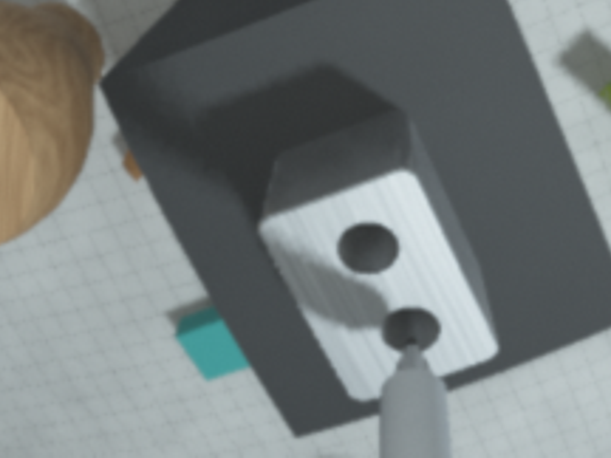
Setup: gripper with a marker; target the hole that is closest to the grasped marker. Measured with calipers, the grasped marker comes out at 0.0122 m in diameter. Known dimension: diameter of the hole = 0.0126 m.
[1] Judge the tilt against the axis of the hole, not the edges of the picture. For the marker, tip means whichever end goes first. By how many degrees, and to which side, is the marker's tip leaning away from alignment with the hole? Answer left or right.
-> 1.6 degrees, right
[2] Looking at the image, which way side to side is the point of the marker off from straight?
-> Right
